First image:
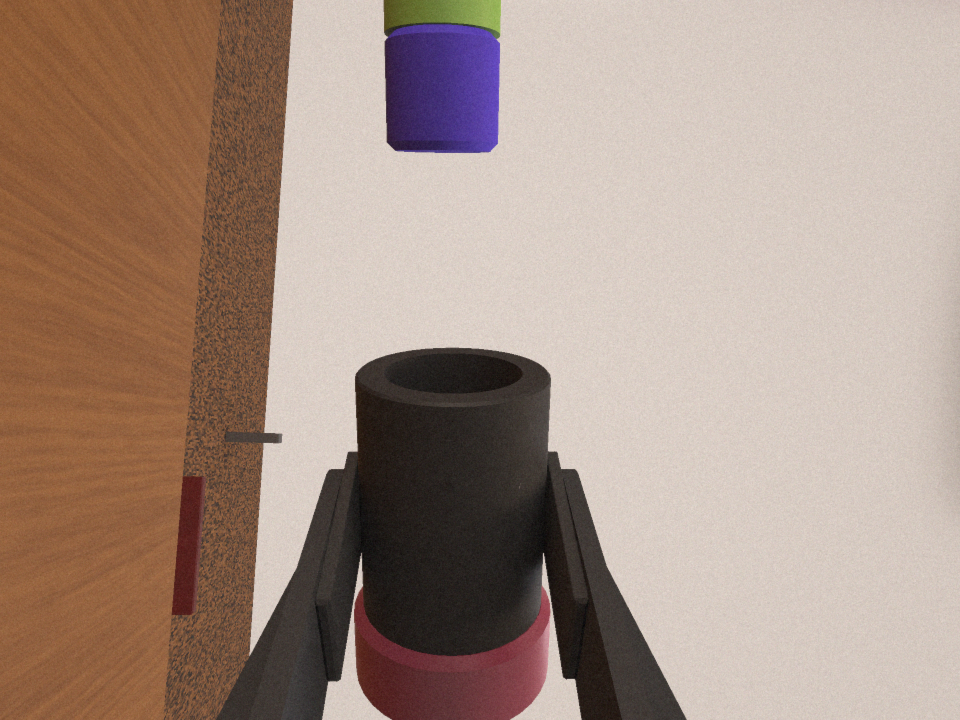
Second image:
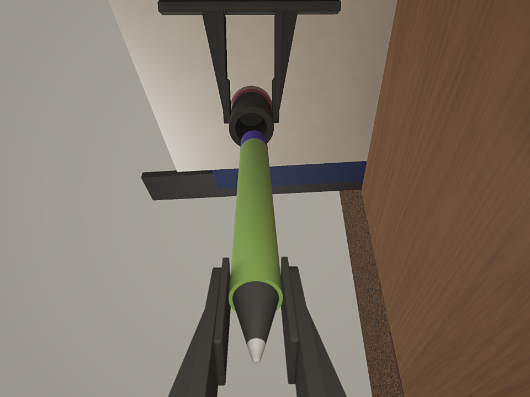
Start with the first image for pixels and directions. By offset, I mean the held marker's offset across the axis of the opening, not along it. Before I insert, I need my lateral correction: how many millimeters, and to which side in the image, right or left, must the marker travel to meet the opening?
1.5 mm, right
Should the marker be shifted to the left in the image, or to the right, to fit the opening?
It should be shifted to the right.
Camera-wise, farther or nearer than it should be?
Nearer
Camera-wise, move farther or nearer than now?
Farther
